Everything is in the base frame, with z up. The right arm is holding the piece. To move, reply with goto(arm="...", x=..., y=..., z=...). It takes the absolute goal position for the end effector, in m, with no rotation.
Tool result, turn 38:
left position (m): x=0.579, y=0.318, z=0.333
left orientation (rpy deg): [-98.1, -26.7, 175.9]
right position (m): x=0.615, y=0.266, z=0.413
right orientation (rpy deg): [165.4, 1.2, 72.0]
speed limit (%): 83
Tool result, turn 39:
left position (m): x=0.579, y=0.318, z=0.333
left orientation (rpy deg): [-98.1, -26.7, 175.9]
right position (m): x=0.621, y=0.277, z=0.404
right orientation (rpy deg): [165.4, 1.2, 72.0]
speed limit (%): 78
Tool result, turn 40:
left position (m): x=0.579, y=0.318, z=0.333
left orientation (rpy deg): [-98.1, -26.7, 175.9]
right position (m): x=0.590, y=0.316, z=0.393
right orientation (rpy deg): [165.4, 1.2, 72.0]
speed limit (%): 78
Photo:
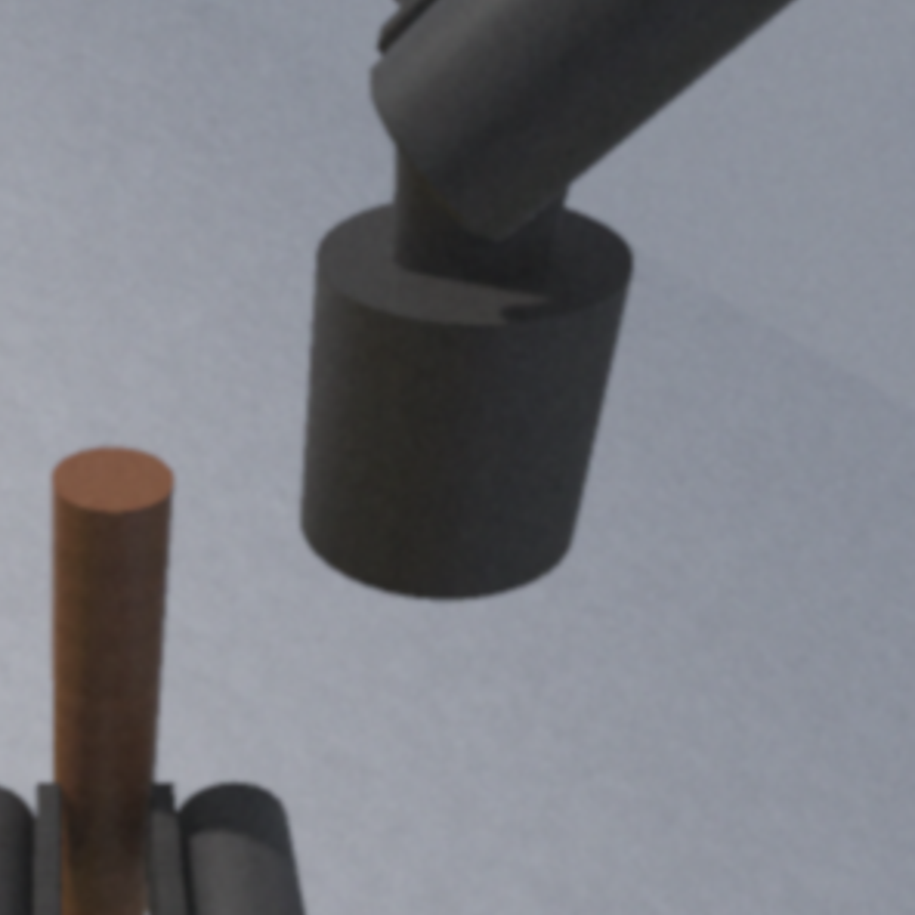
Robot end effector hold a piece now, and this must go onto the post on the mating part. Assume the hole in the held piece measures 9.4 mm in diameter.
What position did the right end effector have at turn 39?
x=0.621, y=0.277, z=0.404

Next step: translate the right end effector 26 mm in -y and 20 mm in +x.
goto(arm="right", x=0.610, y=0.290, z=0.393)
